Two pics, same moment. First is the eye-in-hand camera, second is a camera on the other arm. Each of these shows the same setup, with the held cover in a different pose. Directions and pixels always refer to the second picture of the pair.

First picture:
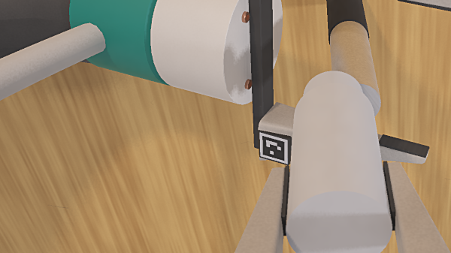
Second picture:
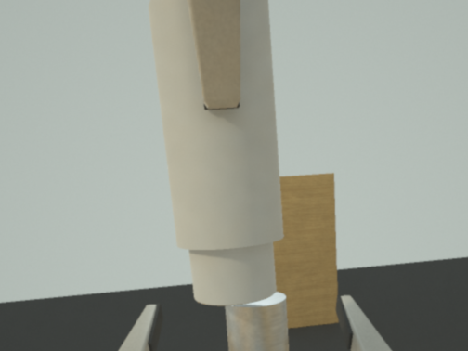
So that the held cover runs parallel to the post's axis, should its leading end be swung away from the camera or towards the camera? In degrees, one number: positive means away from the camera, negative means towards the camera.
0
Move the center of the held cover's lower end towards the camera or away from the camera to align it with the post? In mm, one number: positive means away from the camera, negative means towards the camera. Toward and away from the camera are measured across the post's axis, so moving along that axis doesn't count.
+10.2
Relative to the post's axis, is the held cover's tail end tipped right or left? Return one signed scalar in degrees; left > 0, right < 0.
+1
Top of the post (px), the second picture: (255, 298)

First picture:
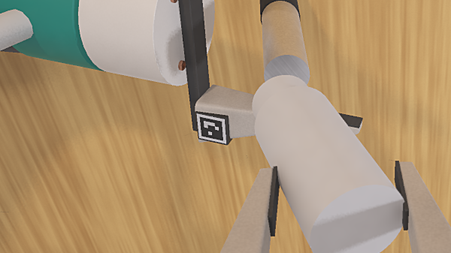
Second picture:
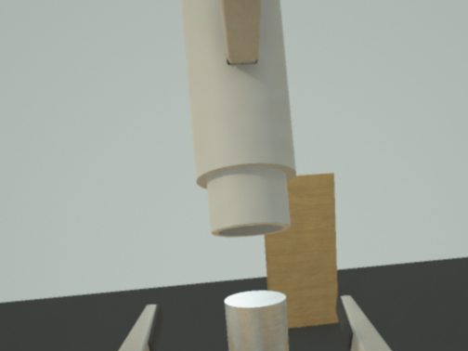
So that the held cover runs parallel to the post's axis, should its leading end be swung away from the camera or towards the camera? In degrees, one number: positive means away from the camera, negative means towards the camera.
+14
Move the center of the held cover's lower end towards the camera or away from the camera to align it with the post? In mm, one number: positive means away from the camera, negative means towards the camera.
+3.2
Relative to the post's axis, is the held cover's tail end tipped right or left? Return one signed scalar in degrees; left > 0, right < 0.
+1
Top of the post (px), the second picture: (255, 298)

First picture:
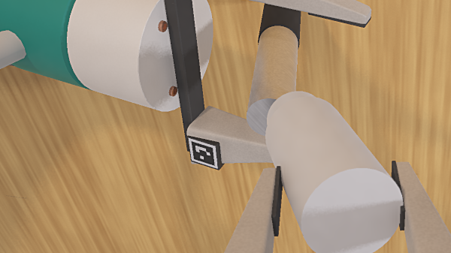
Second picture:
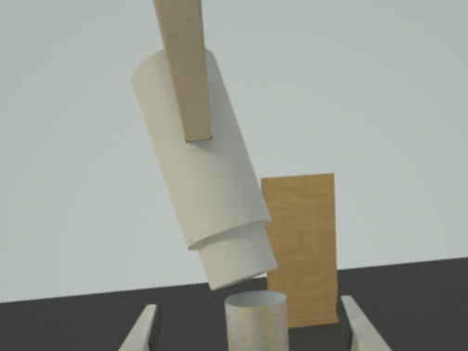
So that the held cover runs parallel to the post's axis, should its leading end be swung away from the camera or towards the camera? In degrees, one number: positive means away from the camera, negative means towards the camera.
+14
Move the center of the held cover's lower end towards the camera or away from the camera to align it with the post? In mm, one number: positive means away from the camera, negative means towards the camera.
-10.5
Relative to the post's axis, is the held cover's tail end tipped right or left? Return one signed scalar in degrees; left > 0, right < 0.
+15
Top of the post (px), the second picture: (255, 298)

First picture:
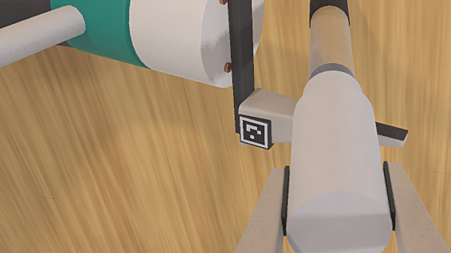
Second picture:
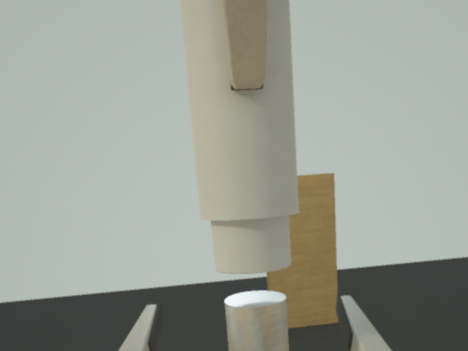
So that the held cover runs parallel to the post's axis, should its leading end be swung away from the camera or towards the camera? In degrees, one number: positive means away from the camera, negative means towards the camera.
0
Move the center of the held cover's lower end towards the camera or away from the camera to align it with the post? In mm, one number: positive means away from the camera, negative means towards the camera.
0.0
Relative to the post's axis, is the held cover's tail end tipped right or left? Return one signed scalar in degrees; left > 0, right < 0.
0
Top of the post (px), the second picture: (255, 298)
